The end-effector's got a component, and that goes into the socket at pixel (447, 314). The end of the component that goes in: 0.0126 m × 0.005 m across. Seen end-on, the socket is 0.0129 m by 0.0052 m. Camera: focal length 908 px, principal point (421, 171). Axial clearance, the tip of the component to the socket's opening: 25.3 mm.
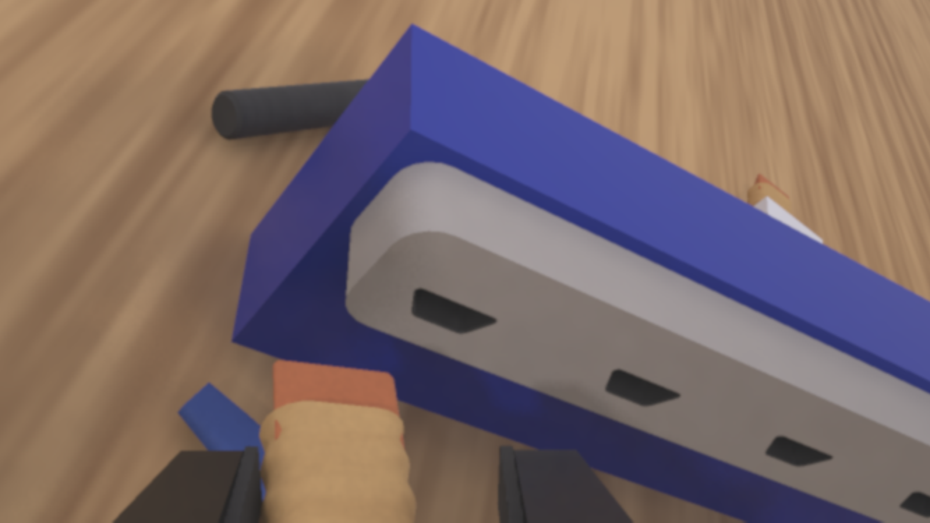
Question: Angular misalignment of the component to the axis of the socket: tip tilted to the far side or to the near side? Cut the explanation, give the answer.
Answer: Far side

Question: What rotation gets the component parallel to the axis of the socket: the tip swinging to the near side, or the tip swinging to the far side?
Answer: Near side

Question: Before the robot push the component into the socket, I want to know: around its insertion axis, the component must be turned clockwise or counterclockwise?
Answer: Clockwise

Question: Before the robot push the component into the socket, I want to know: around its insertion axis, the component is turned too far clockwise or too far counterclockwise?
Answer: Too far counterclockwise

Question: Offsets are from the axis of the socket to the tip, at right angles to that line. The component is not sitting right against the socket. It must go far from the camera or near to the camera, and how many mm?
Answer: Far from the camera, by 21.6 mm.

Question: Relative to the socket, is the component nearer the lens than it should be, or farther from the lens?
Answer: Nearer

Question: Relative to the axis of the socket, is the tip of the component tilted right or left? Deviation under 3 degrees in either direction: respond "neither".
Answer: Left

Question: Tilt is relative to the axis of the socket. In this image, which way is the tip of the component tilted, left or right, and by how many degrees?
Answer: Left, 9 degrees

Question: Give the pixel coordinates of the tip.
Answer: (328, 381)

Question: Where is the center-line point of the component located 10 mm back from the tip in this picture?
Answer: (335, 466)

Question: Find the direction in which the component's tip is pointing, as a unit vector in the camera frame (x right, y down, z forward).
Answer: [-0.15, -0.61, 0.77]

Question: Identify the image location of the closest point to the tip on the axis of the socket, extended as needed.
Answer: (452, 486)

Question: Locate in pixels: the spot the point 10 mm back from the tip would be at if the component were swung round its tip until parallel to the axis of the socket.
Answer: (320, 472)

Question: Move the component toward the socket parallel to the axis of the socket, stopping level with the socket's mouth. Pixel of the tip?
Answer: (343, 203)
